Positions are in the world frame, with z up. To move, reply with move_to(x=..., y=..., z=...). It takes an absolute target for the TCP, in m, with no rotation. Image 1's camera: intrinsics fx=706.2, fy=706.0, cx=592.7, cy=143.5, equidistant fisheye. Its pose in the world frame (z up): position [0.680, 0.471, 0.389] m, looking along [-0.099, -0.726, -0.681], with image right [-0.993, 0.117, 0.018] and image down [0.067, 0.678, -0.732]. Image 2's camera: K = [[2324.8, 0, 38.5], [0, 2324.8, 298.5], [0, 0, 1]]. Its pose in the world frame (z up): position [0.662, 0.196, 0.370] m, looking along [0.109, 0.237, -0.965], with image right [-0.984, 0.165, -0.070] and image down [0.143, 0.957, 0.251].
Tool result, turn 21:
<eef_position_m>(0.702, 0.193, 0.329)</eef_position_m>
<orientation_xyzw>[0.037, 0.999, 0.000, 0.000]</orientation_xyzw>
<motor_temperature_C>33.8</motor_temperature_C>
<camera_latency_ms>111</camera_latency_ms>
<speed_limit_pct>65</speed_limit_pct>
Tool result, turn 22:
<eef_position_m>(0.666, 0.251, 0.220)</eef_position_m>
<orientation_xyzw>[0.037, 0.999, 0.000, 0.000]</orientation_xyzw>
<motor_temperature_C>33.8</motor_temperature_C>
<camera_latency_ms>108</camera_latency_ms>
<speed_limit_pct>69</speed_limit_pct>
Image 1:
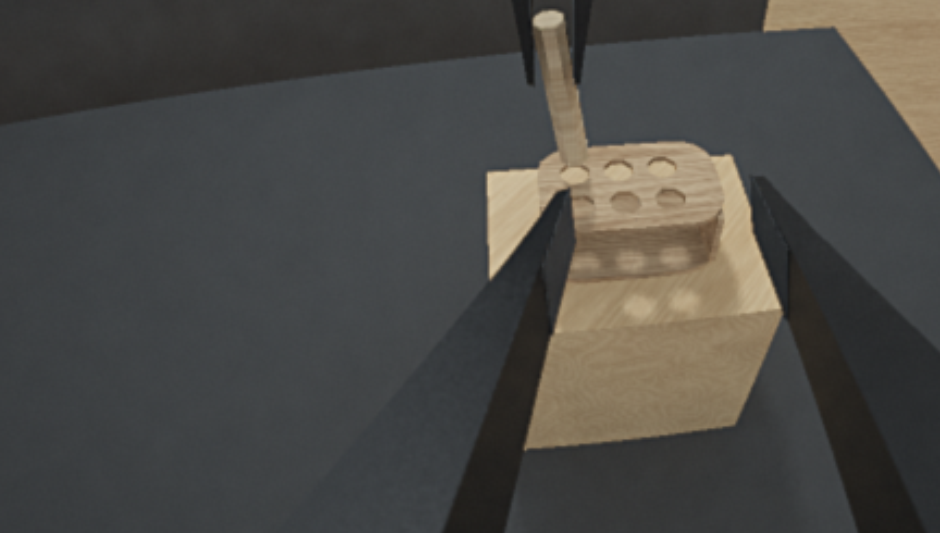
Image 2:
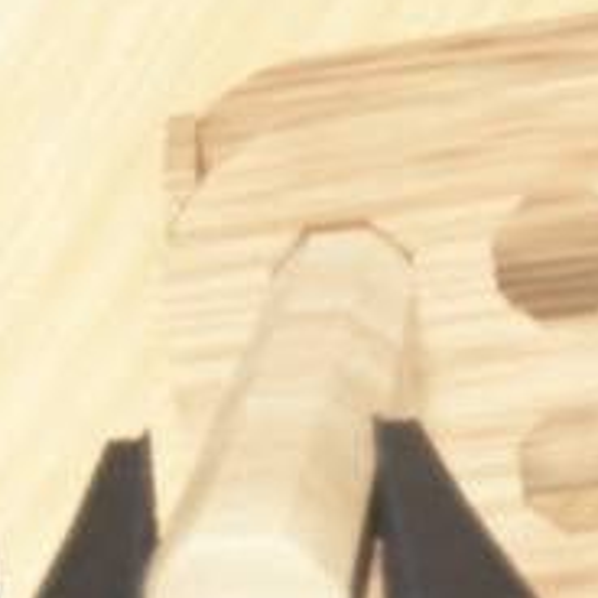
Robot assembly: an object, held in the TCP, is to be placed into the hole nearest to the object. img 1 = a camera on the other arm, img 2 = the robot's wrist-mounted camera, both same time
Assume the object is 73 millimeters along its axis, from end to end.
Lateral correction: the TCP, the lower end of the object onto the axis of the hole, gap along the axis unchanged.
move_to(x=0.666, y=0.252, z=0.220)
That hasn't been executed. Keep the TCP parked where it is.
move_to(x=0.666, y=0.251, z=0.220)
